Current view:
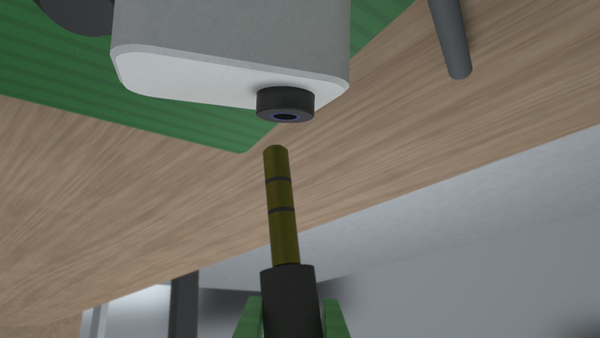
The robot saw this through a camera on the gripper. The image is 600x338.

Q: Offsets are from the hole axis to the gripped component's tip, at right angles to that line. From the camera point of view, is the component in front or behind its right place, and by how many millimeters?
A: In front, 12.6 mm
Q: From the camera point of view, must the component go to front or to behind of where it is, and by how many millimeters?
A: To behind, 12.6 mm
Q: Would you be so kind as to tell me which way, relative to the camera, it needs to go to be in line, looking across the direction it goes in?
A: Away from the camera
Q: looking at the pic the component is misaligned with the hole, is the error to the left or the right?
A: to the left
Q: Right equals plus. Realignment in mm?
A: 2.3 mm
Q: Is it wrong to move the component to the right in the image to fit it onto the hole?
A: No
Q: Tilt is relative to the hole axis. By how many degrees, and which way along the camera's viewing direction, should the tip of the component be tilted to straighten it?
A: 19° toward the camera
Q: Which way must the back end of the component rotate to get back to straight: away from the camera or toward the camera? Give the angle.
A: Away from the camera, 19°
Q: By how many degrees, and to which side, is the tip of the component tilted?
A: 7° to the left
